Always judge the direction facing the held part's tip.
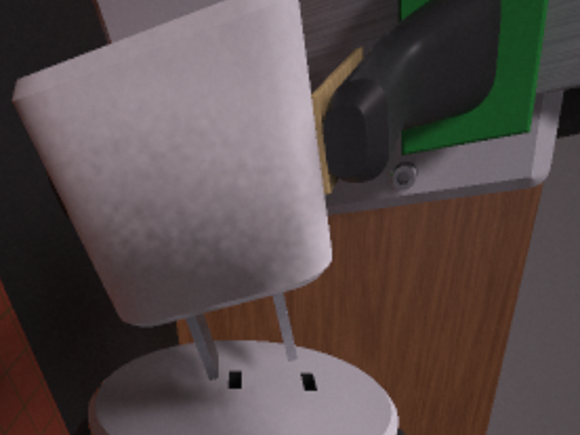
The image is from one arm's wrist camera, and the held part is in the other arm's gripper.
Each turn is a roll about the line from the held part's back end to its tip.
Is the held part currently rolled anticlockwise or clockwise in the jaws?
clockwise

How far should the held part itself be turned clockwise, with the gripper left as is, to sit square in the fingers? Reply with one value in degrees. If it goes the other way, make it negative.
-23
